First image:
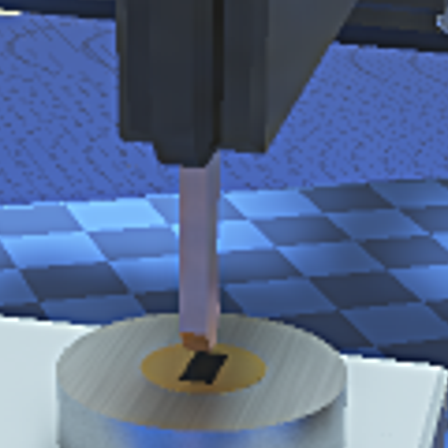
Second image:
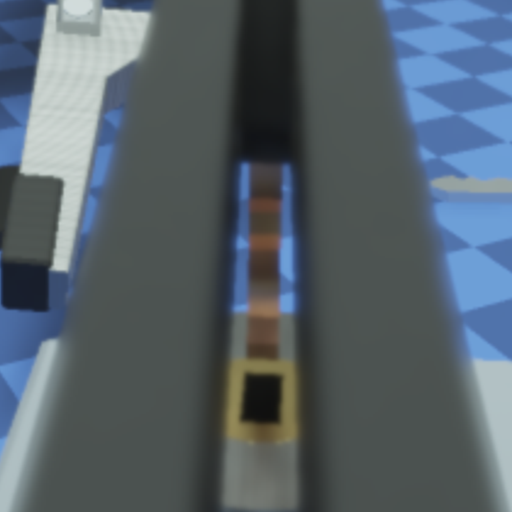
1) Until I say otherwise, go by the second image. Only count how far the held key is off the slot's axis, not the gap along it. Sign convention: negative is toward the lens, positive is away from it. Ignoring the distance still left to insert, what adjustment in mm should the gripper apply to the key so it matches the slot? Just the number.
-1.9
